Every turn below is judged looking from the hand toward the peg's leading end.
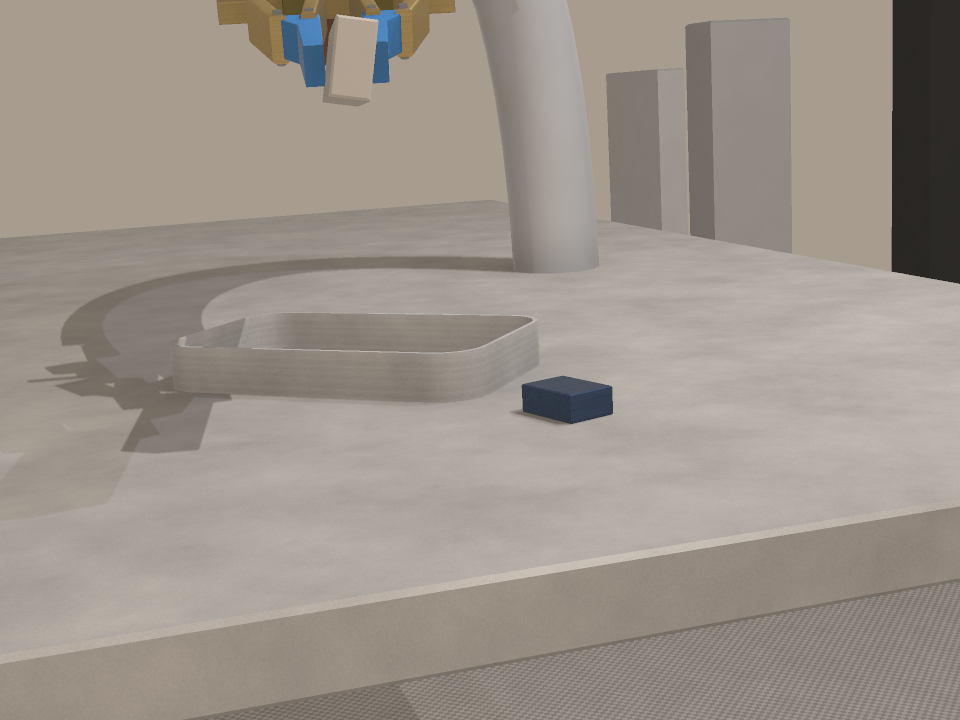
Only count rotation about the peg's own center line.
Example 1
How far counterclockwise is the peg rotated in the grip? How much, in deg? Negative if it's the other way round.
10
